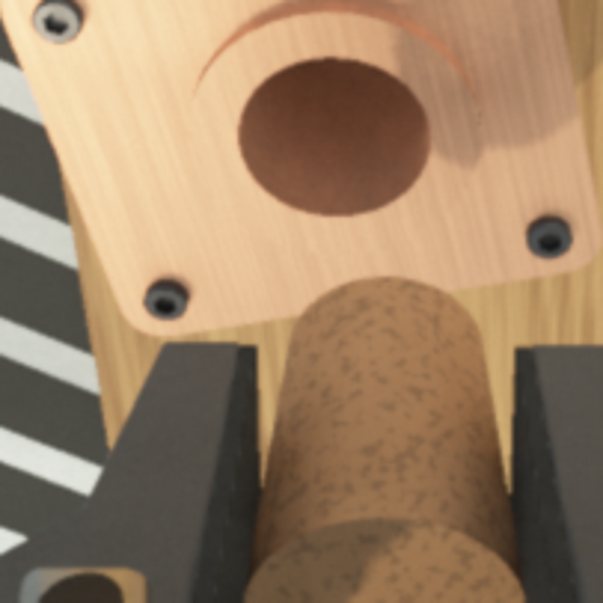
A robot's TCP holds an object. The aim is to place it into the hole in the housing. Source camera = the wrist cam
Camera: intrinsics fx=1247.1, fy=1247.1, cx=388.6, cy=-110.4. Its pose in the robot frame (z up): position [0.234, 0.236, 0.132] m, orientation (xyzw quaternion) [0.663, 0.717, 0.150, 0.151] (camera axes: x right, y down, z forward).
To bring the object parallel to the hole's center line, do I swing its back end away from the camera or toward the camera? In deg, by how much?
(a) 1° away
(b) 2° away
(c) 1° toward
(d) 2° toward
b

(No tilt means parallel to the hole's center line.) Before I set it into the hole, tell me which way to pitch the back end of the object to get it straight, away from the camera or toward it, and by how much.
Away from the camera by 2°

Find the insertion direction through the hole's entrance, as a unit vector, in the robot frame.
[0.00, 0.00, -1.00]

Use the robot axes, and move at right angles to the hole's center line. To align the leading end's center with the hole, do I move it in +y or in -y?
-y

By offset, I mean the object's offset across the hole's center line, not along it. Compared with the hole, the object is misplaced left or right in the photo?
Right

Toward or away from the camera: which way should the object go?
Toward the camera

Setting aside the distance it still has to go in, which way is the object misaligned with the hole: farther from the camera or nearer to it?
Farther
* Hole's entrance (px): (334, 139)
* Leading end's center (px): (386, 354)
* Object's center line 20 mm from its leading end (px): (384, 559)
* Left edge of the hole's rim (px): (237, 134)
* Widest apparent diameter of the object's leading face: 195 px
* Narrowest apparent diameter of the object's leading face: 151 px
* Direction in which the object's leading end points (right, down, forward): [0.00, -0.39, 0.92]

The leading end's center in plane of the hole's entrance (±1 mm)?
No
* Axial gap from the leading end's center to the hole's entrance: 20.2 mm
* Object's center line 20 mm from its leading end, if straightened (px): (380, 566)
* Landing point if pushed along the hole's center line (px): (390, 203)
